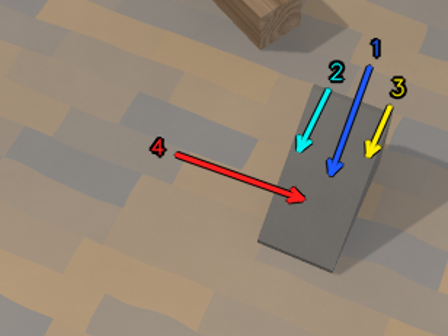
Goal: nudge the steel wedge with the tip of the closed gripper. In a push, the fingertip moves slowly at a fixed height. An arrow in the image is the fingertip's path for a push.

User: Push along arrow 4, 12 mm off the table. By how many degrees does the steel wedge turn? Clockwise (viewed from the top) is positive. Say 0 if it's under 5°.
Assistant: -30

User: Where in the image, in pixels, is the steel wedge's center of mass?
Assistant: [329, 171]

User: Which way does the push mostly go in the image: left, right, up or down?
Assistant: right

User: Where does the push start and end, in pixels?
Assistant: From [177, 154] to [301, 198]
